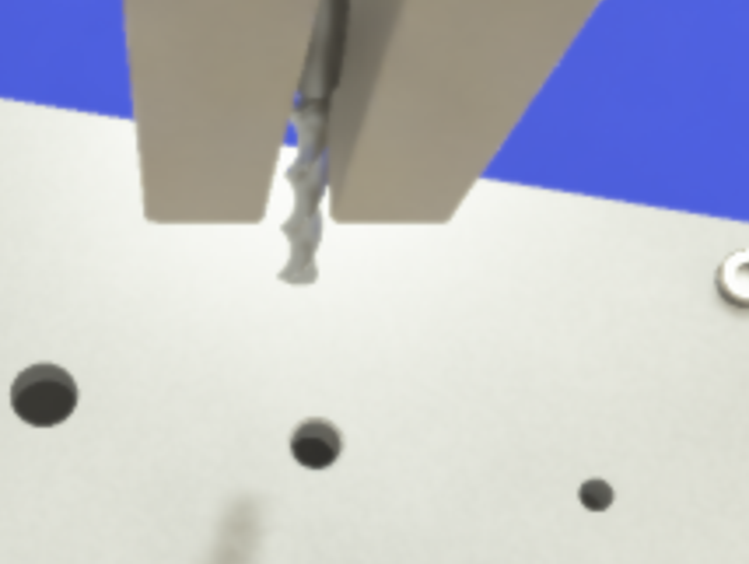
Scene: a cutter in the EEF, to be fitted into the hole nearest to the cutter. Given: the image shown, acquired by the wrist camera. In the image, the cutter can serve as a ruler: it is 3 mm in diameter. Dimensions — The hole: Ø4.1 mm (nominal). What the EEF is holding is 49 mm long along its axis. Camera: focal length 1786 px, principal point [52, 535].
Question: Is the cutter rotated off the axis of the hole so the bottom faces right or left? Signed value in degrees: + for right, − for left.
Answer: +3
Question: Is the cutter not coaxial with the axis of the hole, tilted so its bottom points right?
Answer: yes
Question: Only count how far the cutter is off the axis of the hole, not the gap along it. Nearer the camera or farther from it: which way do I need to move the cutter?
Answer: Nearer the camera.
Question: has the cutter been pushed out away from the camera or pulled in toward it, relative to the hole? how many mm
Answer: pushed out away from the camera, 5.8 mm
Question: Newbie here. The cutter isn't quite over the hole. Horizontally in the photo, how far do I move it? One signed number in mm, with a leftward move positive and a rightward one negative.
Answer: -4.9 mm
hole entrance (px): [316, 444]
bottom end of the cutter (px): [296, 276]
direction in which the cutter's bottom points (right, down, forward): [0.09, 0.29, 0.95]
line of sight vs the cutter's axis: 25°
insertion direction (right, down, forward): [0.04, 0.26, 0.97]
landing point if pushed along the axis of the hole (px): [276, 364]
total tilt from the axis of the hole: 4°
